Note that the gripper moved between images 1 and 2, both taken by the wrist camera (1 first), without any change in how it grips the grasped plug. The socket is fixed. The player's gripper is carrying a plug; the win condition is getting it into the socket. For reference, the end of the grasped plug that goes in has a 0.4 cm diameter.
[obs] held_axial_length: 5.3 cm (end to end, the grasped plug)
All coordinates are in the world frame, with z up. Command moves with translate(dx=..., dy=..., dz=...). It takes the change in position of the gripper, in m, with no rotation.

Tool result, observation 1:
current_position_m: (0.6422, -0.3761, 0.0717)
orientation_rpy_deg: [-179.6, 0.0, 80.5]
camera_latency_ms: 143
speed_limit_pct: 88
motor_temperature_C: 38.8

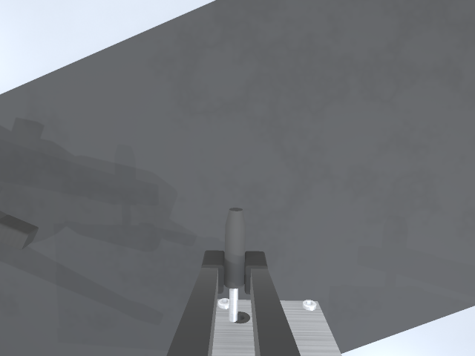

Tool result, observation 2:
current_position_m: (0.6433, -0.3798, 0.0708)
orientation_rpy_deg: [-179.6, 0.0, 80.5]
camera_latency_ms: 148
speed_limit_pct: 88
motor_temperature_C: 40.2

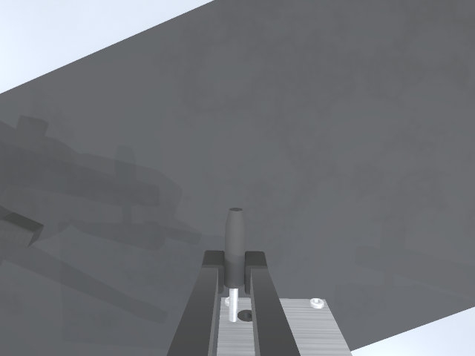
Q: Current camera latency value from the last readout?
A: 148 ms
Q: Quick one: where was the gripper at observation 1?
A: (0.6422, -0.3761, 0.0717)
